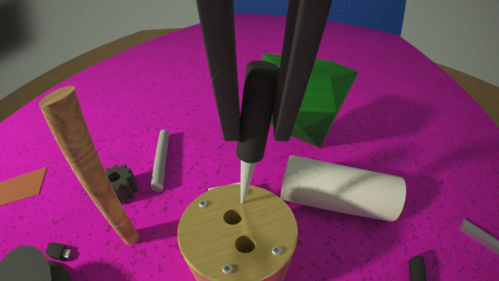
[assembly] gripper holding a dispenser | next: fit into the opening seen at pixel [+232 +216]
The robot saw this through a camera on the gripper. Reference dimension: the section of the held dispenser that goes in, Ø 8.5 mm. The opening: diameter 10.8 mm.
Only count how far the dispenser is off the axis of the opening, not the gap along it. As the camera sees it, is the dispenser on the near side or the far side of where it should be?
the far side
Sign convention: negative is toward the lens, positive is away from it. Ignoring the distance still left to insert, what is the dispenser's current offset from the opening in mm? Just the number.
9.8
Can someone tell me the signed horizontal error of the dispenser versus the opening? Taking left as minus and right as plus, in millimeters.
+5.8 mm
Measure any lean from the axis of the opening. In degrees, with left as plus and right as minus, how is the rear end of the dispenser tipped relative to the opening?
-7°
